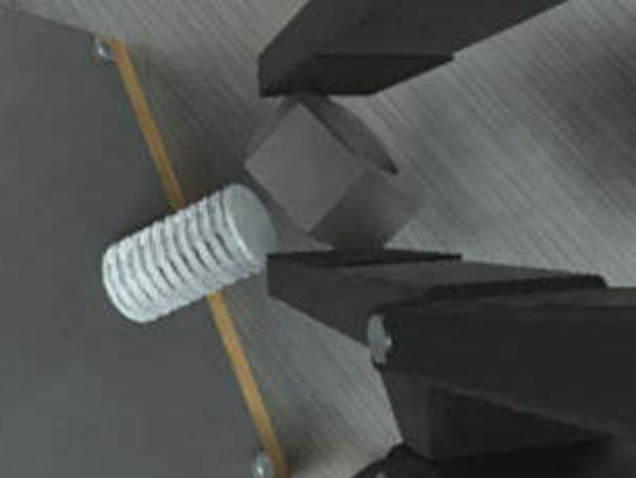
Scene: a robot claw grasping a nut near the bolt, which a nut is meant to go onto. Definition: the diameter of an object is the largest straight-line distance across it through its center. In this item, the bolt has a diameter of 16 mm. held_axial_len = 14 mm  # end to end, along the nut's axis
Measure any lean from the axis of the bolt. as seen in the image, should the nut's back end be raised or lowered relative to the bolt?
it should be lowered.
